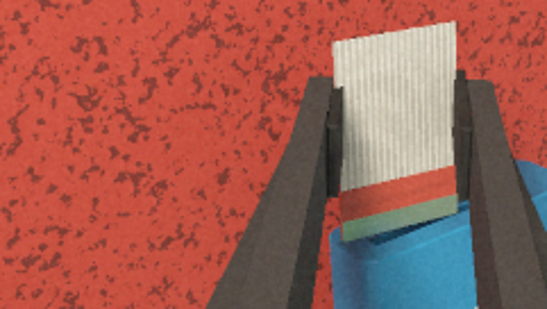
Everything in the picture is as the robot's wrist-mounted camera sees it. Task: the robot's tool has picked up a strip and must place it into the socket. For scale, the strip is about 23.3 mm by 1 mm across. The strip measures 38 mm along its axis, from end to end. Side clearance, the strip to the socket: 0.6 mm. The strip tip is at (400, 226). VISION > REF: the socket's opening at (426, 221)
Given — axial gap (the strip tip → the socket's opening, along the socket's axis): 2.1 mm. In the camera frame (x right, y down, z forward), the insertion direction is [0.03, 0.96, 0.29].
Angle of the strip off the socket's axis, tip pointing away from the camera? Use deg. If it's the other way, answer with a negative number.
1

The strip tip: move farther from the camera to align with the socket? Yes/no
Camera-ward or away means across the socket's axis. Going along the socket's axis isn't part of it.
yes

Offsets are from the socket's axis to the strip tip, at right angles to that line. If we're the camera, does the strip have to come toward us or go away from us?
away from us

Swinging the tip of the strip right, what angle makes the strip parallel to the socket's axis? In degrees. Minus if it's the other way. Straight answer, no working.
1

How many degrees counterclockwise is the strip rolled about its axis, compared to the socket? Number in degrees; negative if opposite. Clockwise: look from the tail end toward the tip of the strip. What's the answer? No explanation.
-11

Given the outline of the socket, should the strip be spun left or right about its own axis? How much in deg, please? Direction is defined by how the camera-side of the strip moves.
11° right

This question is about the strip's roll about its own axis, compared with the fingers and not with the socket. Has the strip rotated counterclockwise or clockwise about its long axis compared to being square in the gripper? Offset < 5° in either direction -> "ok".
counterclockwise
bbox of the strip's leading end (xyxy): [341, 210, 457, 242]
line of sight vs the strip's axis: 61°
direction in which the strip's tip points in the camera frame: [0.02, 0.95, 0.30]
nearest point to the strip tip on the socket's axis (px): (425, 211)
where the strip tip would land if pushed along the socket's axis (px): (401, 236)
